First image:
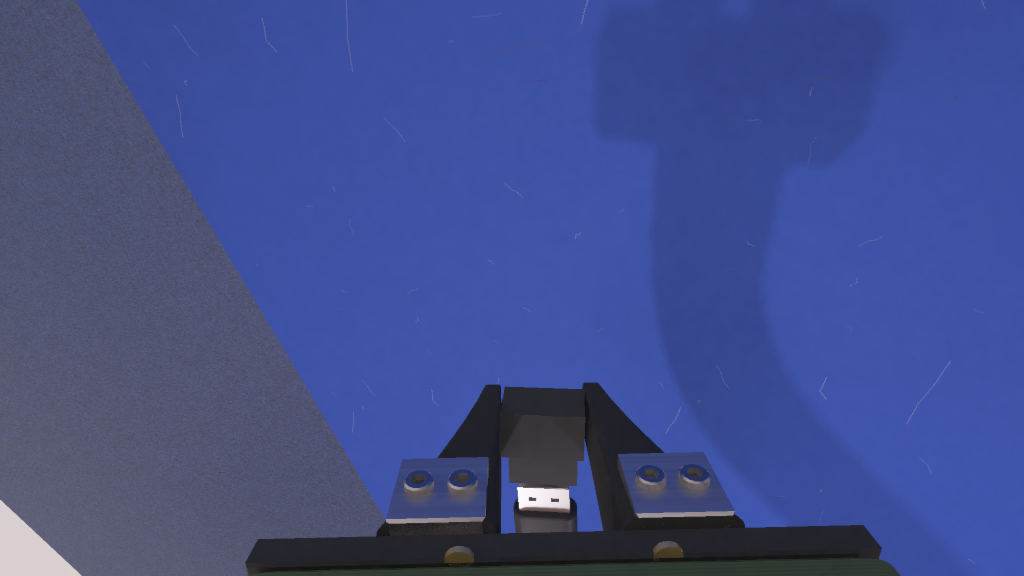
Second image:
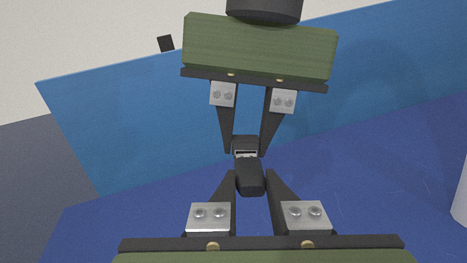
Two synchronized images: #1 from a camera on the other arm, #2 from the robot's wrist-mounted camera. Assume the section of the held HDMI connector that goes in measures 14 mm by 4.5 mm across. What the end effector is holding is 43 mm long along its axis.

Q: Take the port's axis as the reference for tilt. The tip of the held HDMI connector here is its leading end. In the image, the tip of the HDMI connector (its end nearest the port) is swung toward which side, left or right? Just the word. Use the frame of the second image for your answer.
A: left
